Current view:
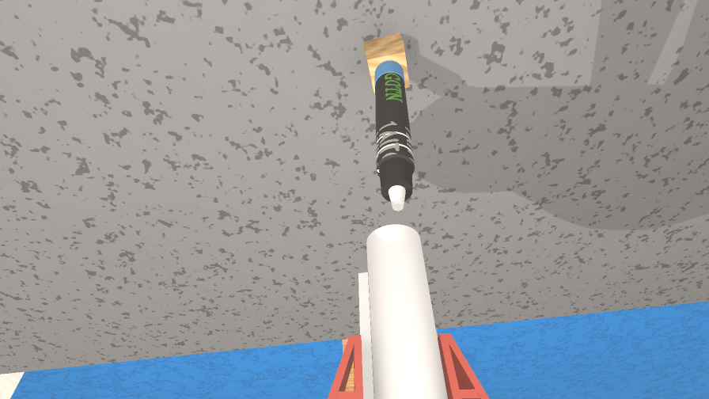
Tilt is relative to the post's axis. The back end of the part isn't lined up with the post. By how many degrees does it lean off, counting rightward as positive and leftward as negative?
+3°

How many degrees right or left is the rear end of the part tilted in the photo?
3° right.

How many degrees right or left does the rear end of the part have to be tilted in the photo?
3° left.

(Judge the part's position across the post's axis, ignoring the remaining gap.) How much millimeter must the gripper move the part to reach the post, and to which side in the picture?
2.0 mm to the right

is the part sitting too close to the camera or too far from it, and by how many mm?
too far from the camera, 1.7 mm
